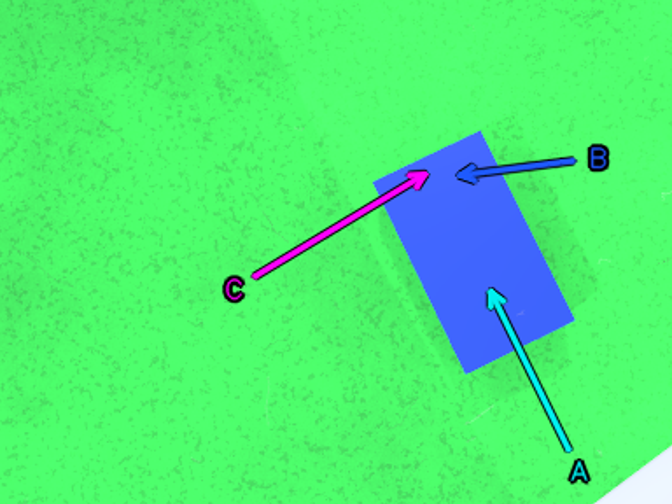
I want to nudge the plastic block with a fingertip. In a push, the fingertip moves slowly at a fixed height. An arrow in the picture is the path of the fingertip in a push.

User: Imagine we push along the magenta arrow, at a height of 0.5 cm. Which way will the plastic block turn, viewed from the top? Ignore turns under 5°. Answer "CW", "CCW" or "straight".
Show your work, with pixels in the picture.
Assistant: The push goes from (254, 276) to (425, 174).
In the picture, it goes mostly right.
The center of mass is at (471, 252).
The push's line passes above the center of mass.
Pushing right, above the center of mass, turns it clockwise.
Answer: CW
